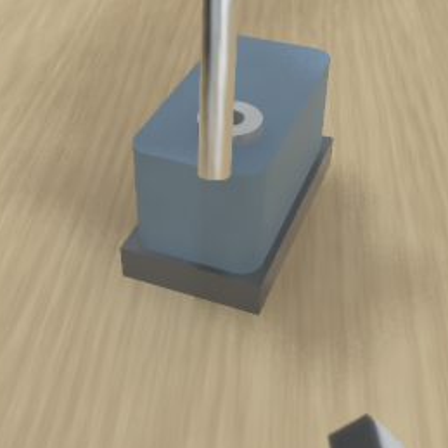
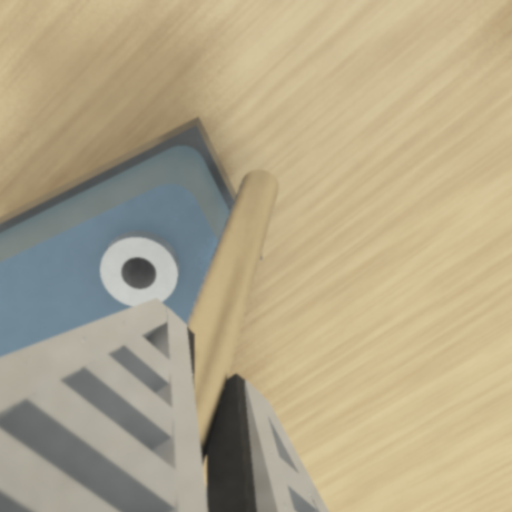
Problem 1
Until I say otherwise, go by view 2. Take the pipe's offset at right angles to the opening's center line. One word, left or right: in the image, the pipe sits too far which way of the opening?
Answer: right

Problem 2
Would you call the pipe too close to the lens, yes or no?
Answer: Yes

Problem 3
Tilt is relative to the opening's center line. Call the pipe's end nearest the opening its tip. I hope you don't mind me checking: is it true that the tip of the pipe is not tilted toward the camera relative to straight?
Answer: No

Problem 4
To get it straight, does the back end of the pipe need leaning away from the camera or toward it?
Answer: Toward the camera

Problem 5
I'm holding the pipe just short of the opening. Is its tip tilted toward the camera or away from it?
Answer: Toward the camera.

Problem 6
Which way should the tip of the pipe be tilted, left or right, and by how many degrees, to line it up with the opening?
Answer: Left, 9 degrees

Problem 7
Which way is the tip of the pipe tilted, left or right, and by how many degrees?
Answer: Right, 9 degrees

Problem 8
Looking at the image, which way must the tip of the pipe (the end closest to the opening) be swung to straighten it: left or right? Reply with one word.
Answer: left
